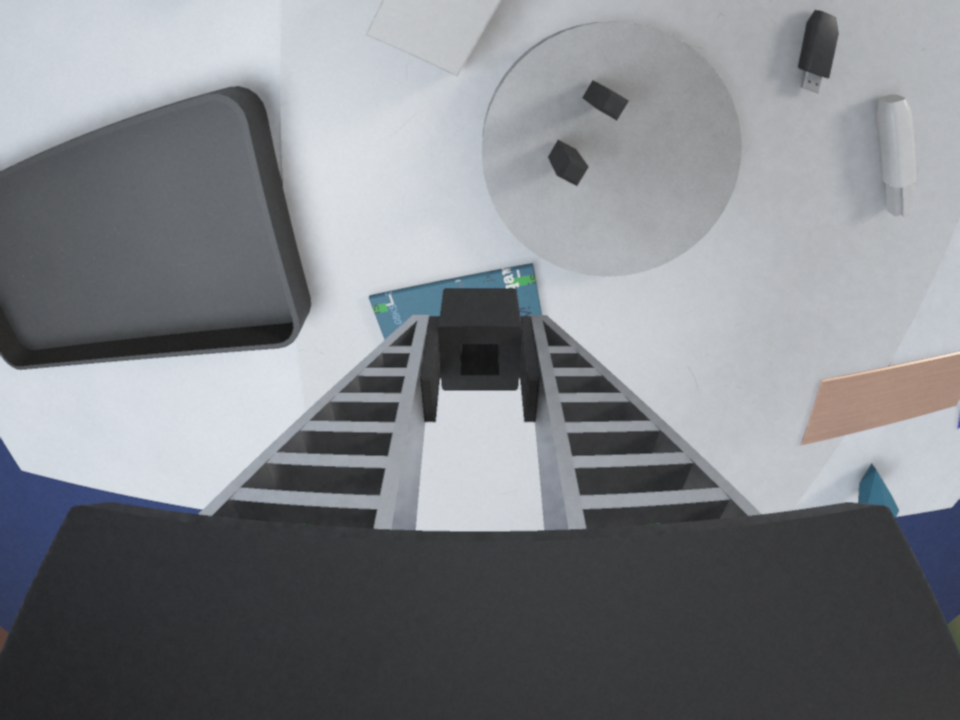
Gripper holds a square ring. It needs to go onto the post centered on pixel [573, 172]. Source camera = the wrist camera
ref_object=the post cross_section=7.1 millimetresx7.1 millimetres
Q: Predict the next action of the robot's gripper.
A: Turn the square ring 26 degrees clockwise, as seen from its tail end. Shift the square ring 32.5 mm right and 17.8 mm to the near side. Then guide it straight on.
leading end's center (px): [479, 318]
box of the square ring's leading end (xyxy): [442, 287, 517, 348]
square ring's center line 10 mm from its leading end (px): [479, 342]
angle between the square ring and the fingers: 0 degrees
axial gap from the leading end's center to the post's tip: 40.8 mm
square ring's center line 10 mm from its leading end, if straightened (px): [479, 342]
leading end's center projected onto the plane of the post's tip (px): [479, 248]
